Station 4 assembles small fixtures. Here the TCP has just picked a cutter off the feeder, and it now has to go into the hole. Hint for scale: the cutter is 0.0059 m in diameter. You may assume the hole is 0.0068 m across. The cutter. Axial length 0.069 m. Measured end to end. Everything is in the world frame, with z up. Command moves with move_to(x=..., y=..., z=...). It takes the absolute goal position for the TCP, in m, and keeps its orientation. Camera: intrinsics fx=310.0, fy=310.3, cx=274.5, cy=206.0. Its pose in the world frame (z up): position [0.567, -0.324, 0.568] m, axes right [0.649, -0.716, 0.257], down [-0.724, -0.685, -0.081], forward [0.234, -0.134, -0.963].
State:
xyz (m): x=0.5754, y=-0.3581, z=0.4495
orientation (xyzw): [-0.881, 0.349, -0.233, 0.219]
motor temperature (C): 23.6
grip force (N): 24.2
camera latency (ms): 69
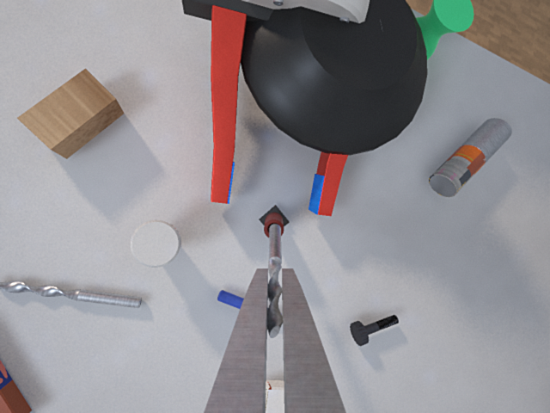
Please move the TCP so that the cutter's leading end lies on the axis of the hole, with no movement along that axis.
move_to(x=0.5737, y=-0.3589, z=0.4489)
